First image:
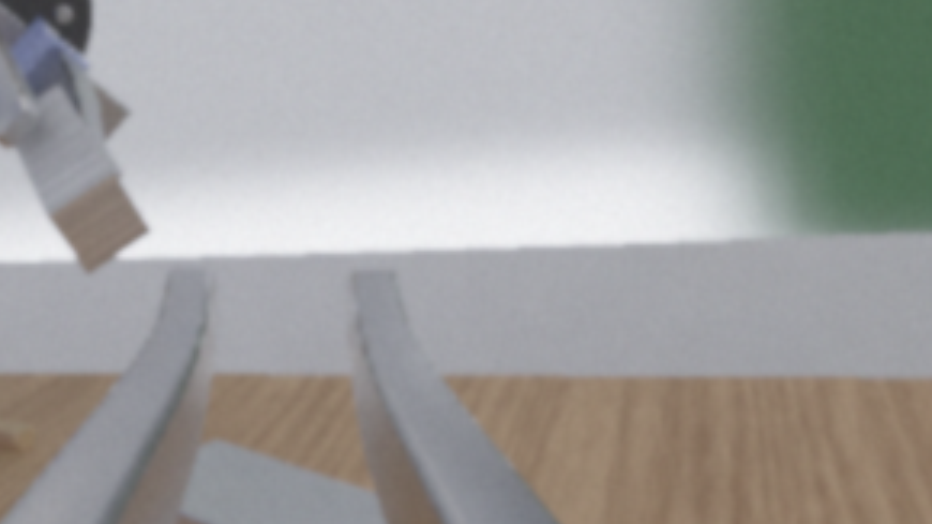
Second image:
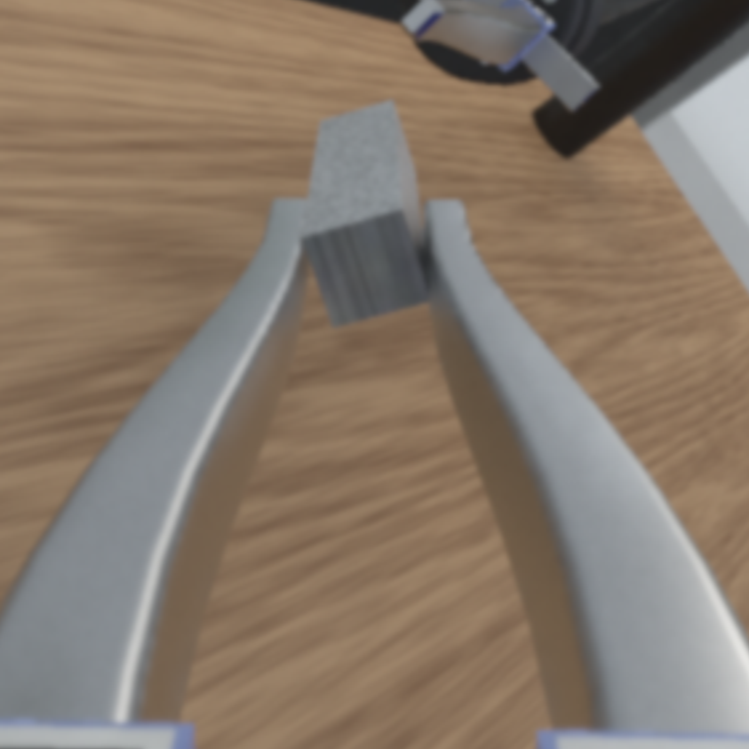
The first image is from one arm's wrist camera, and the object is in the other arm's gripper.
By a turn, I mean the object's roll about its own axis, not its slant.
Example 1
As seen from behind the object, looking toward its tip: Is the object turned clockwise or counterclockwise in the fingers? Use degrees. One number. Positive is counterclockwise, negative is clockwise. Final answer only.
+17
